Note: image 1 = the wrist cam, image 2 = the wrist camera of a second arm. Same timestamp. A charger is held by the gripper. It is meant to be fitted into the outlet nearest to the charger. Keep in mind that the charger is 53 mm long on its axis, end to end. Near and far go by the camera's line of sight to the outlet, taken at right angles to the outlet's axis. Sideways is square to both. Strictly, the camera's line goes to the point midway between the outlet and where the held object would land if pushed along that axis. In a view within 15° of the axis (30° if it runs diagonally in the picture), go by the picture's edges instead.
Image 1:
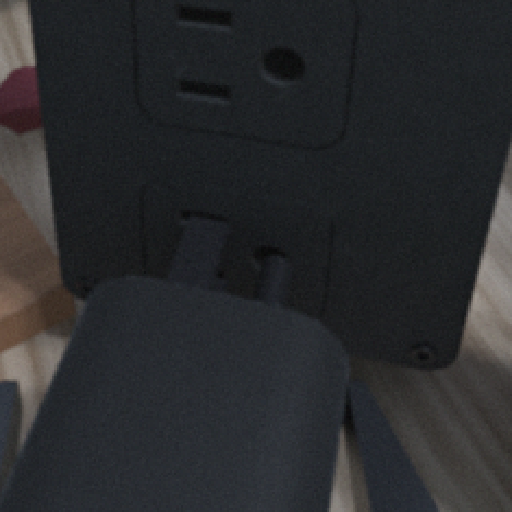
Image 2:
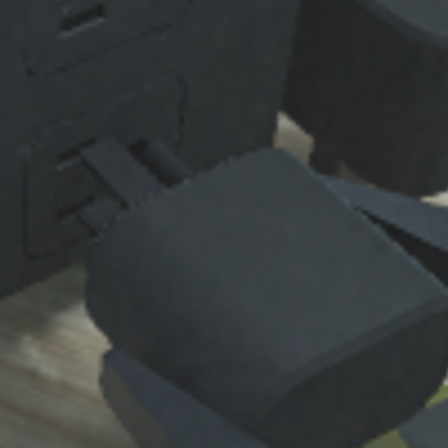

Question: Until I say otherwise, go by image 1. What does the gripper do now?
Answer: Move the charger 1.2 mm left and 2.2 mm to the far side. Then push it straight in.
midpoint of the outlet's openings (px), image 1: (233, 253)
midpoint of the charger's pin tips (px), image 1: (241, 256)
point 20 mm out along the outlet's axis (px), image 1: (206, 360)
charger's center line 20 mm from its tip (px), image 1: (210, 362)
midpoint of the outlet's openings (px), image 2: (104, 169)
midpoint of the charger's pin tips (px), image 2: (119, 164)
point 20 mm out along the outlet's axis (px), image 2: (183, 249)
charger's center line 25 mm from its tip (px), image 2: (219, 265)
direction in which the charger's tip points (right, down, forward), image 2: [-0.47, -0.55, 0.70]
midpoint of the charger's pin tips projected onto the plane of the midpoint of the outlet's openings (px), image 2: (112, 157)
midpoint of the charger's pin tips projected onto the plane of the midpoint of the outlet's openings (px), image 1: (243, 247)

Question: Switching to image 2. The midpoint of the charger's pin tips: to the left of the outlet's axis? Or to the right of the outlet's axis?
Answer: right
